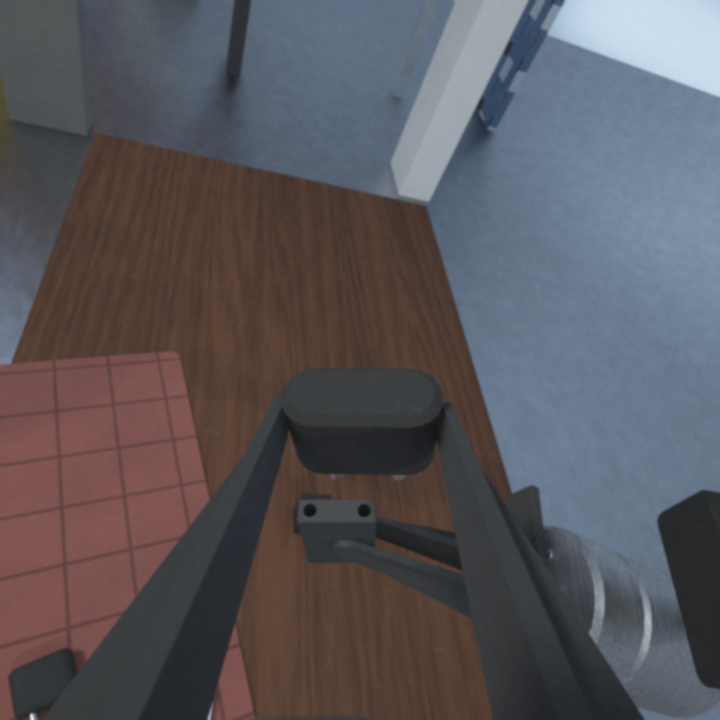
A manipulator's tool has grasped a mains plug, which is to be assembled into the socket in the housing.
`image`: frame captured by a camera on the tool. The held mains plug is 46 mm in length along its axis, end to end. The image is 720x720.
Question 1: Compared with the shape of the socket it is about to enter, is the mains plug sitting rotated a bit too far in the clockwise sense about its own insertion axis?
Yes
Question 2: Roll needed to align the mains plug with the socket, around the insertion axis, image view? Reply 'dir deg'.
ccw 2
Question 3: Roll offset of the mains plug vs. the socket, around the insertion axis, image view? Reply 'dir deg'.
cw 2
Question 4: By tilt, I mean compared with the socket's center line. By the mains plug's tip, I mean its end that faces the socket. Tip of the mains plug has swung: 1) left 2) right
2
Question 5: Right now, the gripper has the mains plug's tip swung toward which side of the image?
Right
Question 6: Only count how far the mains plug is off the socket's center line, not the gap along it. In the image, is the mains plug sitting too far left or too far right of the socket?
Right
